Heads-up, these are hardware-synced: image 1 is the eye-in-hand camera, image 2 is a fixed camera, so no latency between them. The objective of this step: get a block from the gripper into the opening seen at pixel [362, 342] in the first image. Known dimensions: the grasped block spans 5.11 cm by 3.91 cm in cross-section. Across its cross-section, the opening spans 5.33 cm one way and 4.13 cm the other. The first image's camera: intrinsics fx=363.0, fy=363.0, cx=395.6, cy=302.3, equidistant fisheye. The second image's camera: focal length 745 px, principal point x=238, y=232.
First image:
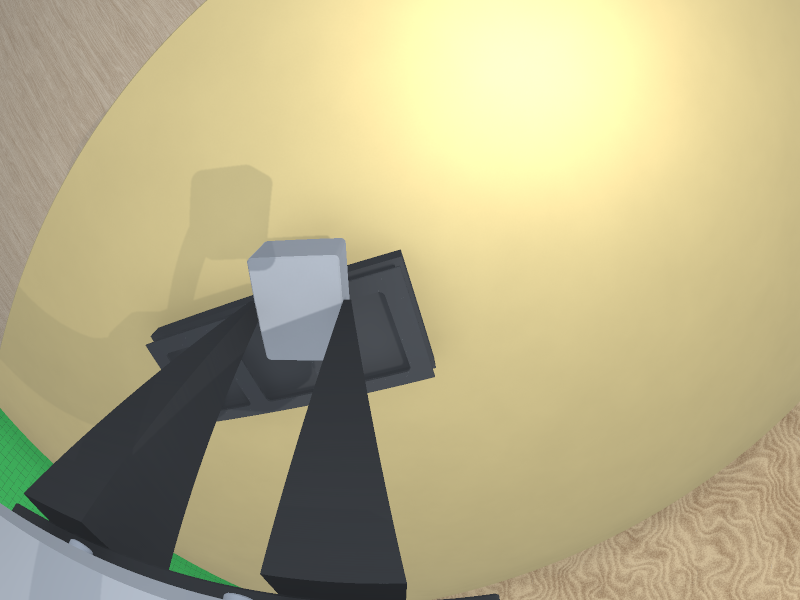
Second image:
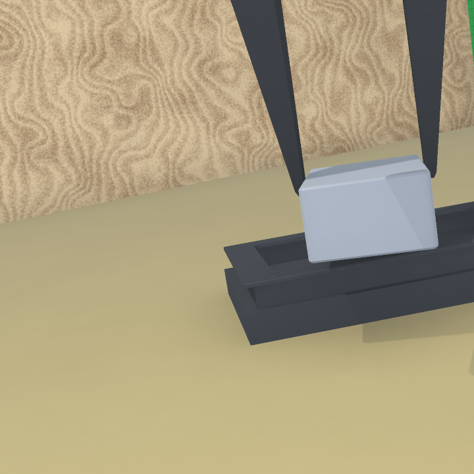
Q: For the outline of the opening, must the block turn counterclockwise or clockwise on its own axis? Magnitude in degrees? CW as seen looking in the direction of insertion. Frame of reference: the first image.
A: Counterclockwise, 16°

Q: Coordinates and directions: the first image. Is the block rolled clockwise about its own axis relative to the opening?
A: Yes

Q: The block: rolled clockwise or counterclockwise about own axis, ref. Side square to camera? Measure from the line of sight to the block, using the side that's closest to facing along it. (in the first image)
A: Counterclockwise

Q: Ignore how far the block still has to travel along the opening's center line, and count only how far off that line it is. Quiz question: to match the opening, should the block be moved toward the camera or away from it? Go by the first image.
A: Away from it

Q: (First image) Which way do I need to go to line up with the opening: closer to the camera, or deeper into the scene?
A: Deeper into the scene.

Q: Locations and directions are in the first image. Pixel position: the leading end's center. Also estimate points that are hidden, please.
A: x=309, y=289

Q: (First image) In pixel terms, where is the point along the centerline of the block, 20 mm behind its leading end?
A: x=300, y=309

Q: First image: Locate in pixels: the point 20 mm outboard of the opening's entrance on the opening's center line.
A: x=359, y=365

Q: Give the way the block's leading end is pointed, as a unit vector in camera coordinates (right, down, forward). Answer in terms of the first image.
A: [-0.01, -0.46, 0.89]

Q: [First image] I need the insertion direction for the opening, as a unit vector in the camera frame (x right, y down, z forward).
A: [-0.01, -0.46, 0.89]

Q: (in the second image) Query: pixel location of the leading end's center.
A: x=372, y=239

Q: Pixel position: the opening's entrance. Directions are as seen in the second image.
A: x=314, y=248

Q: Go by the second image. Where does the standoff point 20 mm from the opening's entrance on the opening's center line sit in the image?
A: x=306, y=197

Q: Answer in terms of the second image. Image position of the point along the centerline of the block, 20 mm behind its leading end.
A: x=364, y=180

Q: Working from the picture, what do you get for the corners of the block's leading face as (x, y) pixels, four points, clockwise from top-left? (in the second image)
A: x=320, y=231, x=424, y=218, x=436, y=248, x=310, y=263

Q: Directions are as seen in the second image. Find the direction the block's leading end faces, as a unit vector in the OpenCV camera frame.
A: [0.16, 0.97, 0.17]

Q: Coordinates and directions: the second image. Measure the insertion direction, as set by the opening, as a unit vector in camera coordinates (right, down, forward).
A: [0.16, 0.97, 0.17]

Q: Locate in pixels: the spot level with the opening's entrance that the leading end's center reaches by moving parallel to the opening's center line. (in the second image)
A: x=375, y=263

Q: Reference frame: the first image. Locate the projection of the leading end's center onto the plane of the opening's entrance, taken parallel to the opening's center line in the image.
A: x=312, y=282

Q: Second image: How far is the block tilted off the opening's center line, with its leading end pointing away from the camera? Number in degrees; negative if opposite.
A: 0

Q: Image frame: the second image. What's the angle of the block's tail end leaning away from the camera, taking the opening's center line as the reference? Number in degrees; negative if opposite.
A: 0

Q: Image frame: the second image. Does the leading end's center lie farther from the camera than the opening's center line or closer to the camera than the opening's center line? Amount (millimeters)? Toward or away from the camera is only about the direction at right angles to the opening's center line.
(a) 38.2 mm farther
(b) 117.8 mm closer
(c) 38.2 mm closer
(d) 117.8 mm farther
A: c

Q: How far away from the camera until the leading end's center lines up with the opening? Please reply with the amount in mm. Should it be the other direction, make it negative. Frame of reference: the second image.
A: 38.2

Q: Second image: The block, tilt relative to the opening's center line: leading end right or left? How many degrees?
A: 0°
